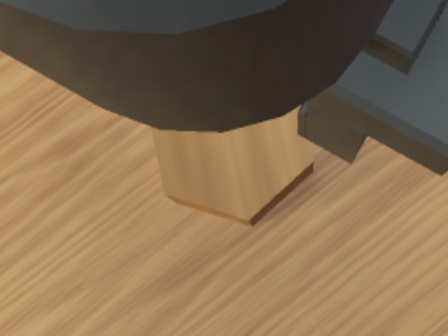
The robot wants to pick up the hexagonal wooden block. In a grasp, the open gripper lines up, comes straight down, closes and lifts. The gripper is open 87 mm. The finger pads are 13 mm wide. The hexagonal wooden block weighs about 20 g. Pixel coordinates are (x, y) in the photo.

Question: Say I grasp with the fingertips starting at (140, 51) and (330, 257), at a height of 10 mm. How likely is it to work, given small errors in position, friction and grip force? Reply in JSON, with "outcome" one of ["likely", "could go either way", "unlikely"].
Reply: {"outcome": "likely"}
